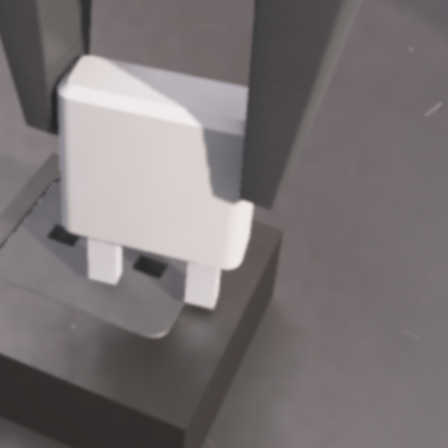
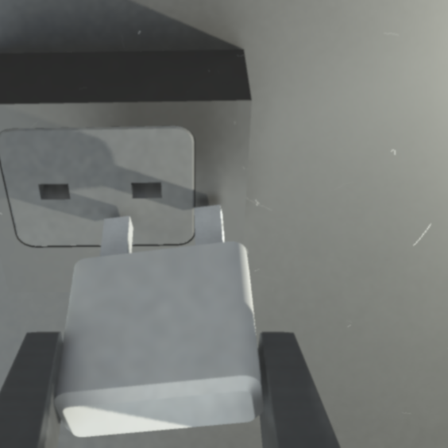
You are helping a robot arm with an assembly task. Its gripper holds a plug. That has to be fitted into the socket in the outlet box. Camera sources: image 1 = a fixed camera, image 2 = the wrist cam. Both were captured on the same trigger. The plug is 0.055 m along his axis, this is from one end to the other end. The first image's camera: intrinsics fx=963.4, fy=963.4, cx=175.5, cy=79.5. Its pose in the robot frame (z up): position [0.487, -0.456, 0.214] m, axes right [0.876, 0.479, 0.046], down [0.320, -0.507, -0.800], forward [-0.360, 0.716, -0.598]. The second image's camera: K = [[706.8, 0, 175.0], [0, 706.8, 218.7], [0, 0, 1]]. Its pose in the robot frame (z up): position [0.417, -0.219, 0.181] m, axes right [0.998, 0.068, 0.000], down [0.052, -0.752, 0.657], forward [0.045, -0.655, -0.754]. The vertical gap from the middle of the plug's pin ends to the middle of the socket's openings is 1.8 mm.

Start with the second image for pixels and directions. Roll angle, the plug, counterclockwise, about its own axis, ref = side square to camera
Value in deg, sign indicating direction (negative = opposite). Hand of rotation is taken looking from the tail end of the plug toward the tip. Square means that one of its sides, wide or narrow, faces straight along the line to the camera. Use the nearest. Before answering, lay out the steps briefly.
Across its tip, its midline runs from (106, 223) to (221, 209)
Square to the camera, that would run from (104, 215) to (221, 217)
So it's rolled about 11° counterclockwise
=> 11

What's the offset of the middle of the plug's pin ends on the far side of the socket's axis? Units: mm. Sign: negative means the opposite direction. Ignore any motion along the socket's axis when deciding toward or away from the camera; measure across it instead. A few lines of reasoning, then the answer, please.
The second image: tip at (163, 216), socket at (100, 191)
The first image: tip at (152, 287), socket at (106, 250)
Let g be the gap along the axis, d the offset away from the second image's camera, and s the offset to the right in the second image
s ≈ 15.4 mm
In the second image it looks 4.2 mm out along the axis: 0.63 g + 0.77 d - 0.06 s = 4.2
In the first image it looks -8.1 mm out along the axis: 0.68 g - 0.61 d - 0.4 s = -8.1
Solving: g = 1.8 mm, d = 5.2 mm
=> 5.2

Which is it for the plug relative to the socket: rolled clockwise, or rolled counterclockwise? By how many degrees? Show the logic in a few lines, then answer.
Across its tip, its midline runs from (106, 223) to (221, 209)
Matched to the socket, that would run from (104, 217) to (221, 215)
So it's rolled about 8° counterclockwise
=> counterclockwise, 8°

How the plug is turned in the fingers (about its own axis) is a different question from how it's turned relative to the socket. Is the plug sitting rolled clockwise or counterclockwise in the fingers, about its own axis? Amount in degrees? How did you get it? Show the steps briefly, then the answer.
Across its tip, its midline runs from (106, 223) to (221, 209)
Square in the fingers, that would run from (104, 216) to (221, 216)
So it's rolled about 9° counterclockwise
=> counterclockwise, 9°
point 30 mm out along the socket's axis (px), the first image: (107, 152)
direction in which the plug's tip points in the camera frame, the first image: [-0.05, 0.80, 0.60]
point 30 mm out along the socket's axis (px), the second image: (88, 282)
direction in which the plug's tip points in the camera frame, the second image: [0.00, -0.66, 0.75]
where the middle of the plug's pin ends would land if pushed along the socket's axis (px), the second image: (163, 212)
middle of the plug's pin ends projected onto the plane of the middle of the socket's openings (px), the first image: (152, 293)

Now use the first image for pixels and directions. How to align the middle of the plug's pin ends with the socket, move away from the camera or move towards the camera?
away
